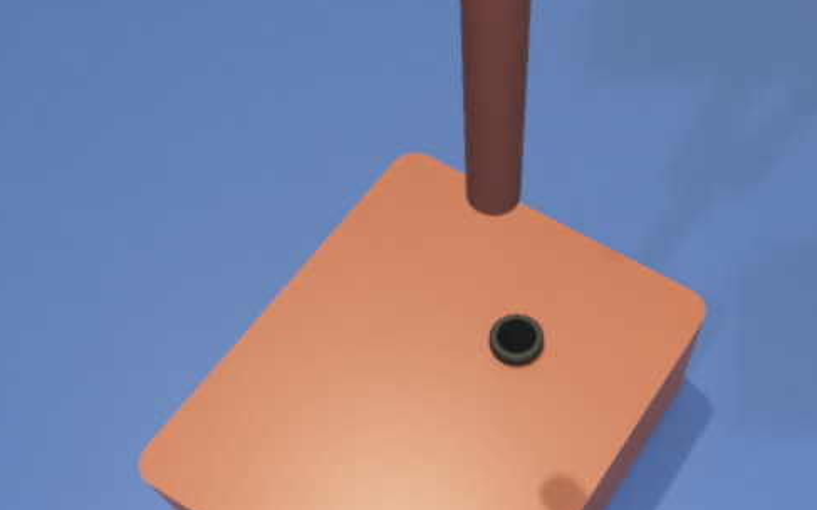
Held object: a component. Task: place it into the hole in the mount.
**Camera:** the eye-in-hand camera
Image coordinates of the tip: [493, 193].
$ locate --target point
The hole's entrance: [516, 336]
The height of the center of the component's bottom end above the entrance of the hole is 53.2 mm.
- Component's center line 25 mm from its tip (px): [495, 14]
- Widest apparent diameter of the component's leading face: 55 px
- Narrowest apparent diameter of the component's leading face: 44 px
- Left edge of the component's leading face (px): [465, 193]
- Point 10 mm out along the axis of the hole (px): [516, 304]
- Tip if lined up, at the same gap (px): [514, 111]
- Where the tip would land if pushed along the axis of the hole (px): [501, 399]

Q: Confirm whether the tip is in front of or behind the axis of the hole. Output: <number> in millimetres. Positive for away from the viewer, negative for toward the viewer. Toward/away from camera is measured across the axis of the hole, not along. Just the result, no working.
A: -13.3

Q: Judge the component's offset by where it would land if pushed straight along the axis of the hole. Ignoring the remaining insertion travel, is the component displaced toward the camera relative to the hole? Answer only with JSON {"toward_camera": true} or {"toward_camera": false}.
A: {"toward_camera": true}

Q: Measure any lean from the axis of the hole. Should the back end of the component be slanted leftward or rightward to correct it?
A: It should be slanted leftward.

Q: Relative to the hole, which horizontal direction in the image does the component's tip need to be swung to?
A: Right

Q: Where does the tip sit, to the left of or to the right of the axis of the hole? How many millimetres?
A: Left, 3.0 mm

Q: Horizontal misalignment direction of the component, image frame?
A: left
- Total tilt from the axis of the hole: 2.1°
